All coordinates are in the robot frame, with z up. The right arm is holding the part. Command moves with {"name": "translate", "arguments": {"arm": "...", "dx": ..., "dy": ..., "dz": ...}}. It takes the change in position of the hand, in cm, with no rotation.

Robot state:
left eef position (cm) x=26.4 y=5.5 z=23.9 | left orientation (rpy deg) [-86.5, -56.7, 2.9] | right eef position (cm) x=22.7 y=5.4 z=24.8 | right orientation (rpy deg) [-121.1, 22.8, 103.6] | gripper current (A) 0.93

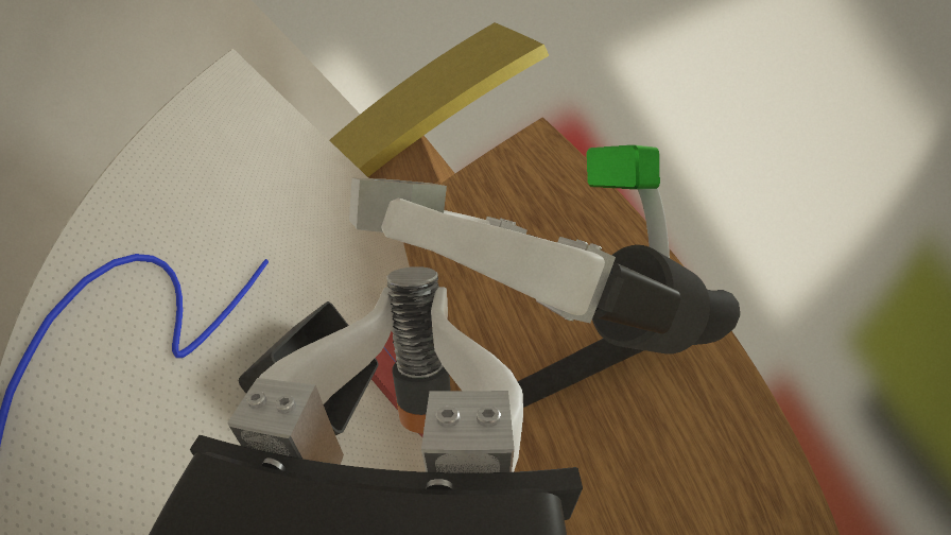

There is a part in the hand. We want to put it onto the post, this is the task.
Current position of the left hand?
x=26.4 y=5.5 z=23.9
